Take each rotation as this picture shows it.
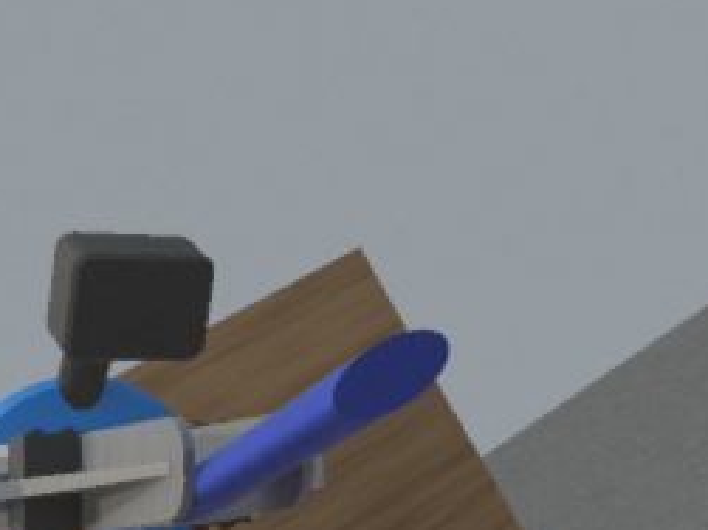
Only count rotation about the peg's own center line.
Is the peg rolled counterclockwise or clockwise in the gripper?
counterclockwise
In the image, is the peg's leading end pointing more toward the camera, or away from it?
toward
